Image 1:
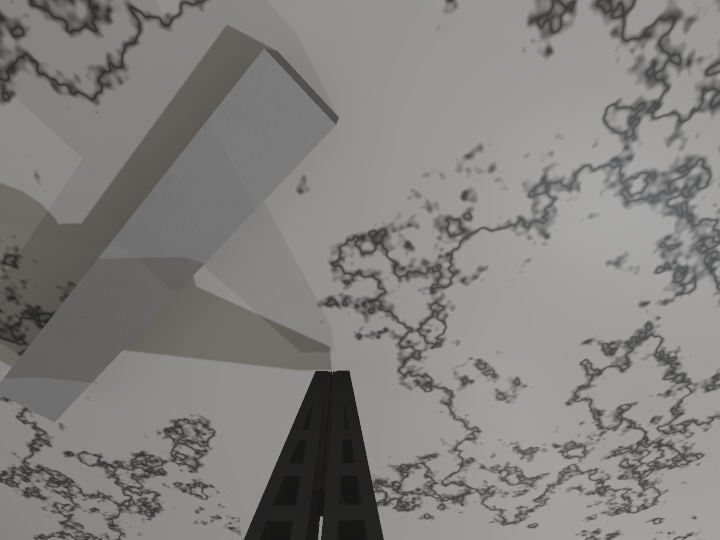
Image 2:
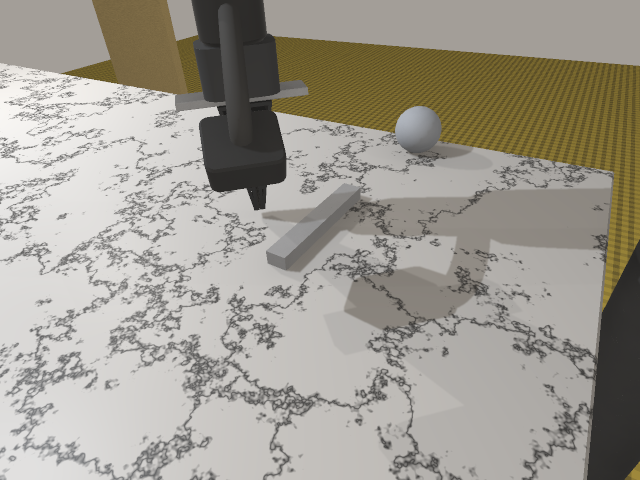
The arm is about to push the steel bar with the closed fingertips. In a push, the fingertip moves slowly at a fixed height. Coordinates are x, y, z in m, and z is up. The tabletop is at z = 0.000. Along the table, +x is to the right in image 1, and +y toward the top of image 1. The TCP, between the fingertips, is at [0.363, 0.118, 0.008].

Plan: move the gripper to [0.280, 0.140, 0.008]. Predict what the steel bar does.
It slides, and turns clockwise by about 25° (seen from above).

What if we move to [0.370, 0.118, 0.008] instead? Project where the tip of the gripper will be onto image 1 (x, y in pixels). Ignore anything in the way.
[355, 382]

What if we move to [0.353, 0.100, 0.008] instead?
[304, 423]

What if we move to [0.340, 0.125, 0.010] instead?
[252, 369]
